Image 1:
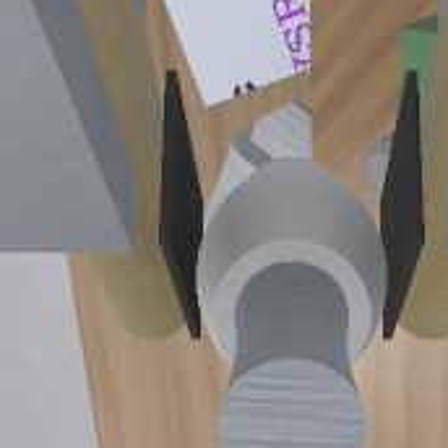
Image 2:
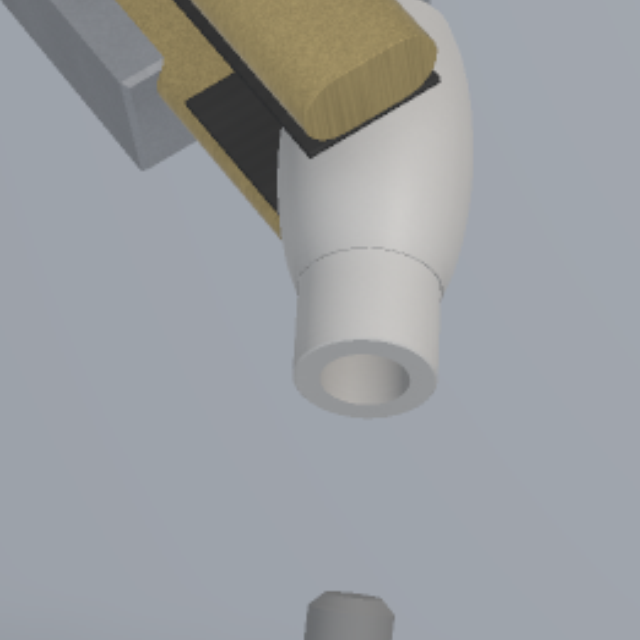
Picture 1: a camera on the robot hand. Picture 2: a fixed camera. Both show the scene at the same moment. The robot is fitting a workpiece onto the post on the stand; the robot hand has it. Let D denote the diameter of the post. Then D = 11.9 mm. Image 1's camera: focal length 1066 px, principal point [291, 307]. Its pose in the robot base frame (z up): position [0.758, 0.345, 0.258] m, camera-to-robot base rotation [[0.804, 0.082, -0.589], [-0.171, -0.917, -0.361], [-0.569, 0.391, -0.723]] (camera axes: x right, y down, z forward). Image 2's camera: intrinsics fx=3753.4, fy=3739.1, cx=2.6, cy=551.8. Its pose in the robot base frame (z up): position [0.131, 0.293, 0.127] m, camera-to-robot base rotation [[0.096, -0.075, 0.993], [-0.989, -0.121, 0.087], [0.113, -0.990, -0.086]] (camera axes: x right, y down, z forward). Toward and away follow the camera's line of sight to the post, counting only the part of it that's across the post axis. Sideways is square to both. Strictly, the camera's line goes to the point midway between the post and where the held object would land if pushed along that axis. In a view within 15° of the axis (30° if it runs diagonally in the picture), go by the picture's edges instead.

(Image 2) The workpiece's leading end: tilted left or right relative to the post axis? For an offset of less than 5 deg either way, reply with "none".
none
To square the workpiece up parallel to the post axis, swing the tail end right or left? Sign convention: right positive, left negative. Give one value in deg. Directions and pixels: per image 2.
+4
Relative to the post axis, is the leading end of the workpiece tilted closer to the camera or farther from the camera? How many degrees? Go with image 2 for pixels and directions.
closer, 36 deg
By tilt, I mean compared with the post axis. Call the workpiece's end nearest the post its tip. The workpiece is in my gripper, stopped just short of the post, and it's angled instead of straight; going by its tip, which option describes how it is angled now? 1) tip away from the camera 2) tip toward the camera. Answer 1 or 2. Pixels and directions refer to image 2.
2
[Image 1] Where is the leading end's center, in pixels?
[291, 210]
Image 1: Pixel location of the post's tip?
[381, 171]
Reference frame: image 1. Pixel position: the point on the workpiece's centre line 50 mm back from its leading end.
[291, 293]
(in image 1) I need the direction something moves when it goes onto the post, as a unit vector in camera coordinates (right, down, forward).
[0.57, -0.39, 0.72]
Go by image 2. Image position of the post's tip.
[353, 595]
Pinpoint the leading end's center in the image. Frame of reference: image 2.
[365, 379]
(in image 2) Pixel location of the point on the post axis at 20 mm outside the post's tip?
[371, 450]
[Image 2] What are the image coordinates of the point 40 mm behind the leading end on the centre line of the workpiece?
[376, 146]
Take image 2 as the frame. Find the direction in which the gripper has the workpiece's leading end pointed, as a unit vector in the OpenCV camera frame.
[-0.09, 0.85, -0.52]
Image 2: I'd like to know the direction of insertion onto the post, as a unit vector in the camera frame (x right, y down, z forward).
[-0.11, 0.99, 0.09]
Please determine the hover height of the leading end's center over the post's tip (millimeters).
29.6 mm
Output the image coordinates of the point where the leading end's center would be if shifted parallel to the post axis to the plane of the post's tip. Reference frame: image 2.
[338, 594]
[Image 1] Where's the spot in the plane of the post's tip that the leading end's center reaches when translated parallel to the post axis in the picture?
[376, 162]
